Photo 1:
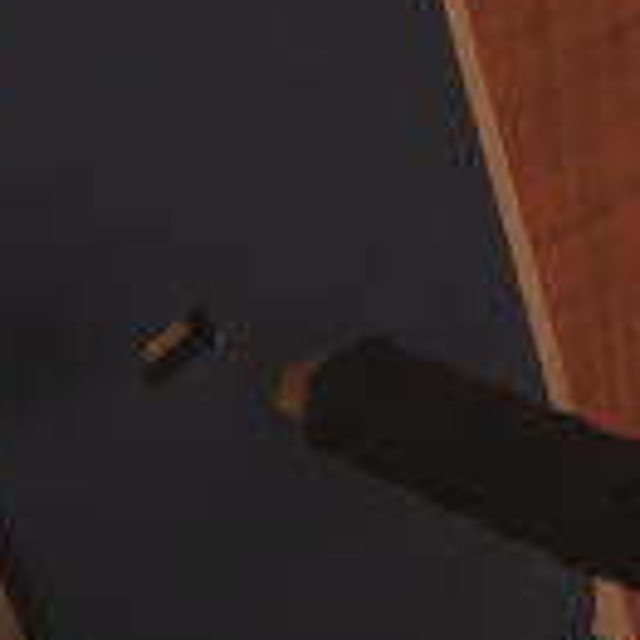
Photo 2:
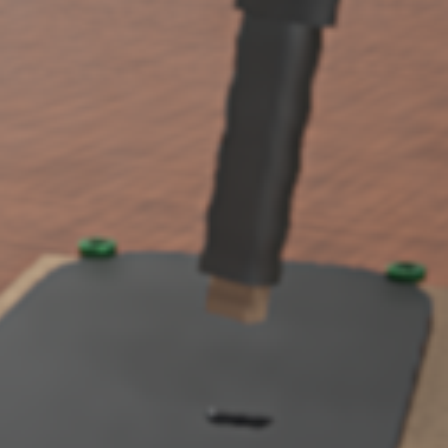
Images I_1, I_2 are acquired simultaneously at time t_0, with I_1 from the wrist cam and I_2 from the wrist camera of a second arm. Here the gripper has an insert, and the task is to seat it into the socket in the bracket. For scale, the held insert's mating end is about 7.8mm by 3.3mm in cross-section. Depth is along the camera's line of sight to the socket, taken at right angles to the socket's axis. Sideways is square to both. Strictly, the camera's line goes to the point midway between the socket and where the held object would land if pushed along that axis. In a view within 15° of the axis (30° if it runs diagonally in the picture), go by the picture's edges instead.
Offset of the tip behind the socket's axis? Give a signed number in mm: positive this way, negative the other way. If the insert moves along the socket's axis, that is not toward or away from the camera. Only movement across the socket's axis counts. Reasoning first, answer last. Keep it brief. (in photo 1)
Photo 1: tip at [311, 375], socket at [180, 345]
Photo 2: tip at [231, 315], socket at [238, 419]
Let g be the gap along the axis, d the offset away from photo 1's camera, and s the offset downward in photo 1
s ≈ 0.5 mm
In photo 1 it looks 10.9 mm out along the axis: 0.69 g + 0.72 d = 10.9
In photo 2 it looks 12.8 mm out along the axis: 0.93 g + 0.29 d + 0.23 s = 12.8
Solving: g = 12.7 mm, d = 2.9 mm
Final answer: 2.9
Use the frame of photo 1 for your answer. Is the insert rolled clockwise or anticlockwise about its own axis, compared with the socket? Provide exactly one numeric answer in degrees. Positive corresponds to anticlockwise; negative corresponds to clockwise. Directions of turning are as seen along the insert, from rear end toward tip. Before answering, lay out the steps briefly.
Across its tip, its midline runs from [311, 394] to [311, 356]
Matched to the socket, that would run from [315, 391] to [307, 359]
So it's rolled about 16° clockwise
Final answer: -16
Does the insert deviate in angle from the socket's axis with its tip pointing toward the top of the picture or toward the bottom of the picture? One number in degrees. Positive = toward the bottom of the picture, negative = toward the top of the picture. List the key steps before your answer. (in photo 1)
Tip at [311, 375]
30 mm back along its center line: [576, 490]
If it were straight, that would be at [601, 428]
The difference has a component of 65.4 px toward the bottom of the picture
At about 13.98 px/mm, that's 65.4 / 13.98 = 4.7 mm
Its rear end leans asin(4.7 / 30) = 9° that way, so its tip points toward the top of the picture
Final answer: -9
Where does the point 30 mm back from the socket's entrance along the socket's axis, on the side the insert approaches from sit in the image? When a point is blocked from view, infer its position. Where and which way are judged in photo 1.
[450, 394]
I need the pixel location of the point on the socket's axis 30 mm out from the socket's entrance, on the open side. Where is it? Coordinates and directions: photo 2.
[245, 184]
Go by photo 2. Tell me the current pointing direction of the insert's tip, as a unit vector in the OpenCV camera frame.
[-0.16, 0.96, 0.22]
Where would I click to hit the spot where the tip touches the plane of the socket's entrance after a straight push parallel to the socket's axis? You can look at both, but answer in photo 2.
[228, 412]
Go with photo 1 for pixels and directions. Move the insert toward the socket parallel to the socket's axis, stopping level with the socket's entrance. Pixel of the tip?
[202, 355]
